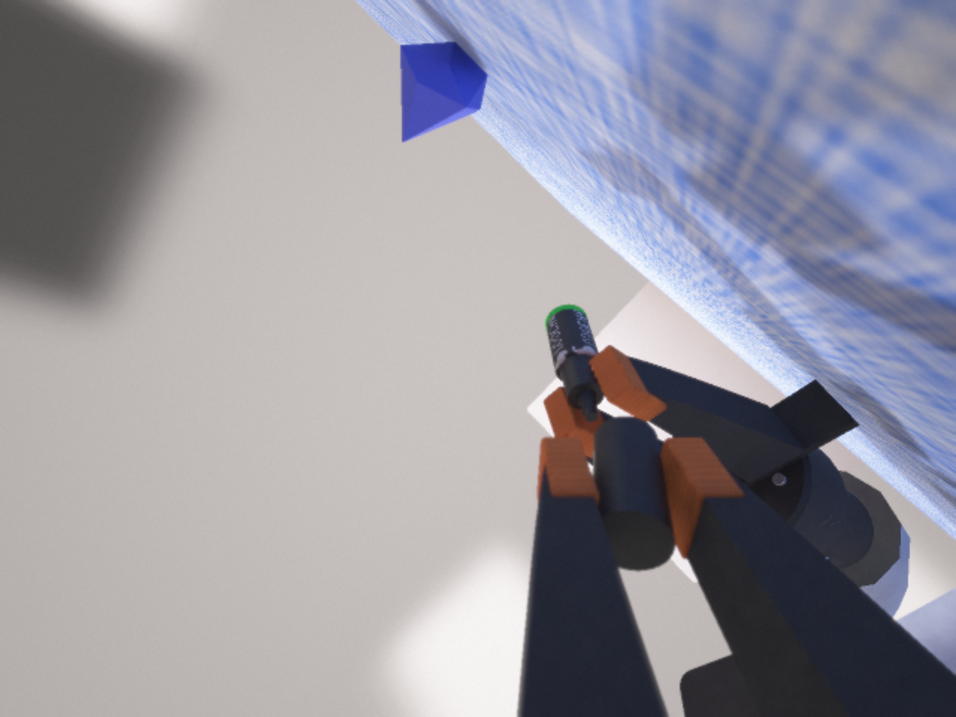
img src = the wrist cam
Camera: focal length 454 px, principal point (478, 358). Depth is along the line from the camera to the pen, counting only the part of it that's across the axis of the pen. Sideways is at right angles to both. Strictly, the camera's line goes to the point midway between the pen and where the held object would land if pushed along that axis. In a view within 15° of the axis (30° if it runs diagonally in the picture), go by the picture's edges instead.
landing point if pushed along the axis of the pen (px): (611, 398)
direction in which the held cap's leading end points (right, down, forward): [0.25, -0.43, 0.87]
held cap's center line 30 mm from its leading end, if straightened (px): (658, 540)
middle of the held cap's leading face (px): (625, 441)
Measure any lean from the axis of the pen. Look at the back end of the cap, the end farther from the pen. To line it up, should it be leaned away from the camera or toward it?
Away
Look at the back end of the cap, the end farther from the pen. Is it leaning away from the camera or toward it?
Toward it
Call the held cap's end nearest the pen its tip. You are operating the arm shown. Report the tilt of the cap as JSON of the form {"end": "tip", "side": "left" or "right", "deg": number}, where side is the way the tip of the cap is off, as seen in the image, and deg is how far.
{"end": "tip", "side": "right", "deg": 9.1}
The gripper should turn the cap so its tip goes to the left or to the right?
So the tip goes to the left.
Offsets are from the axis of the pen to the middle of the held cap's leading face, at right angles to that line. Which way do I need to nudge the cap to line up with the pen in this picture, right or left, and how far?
Left, 8 mm
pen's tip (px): (591, 417)
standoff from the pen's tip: 18 mm
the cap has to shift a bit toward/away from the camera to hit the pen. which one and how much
away, 6 mm
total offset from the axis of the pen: 10 mm
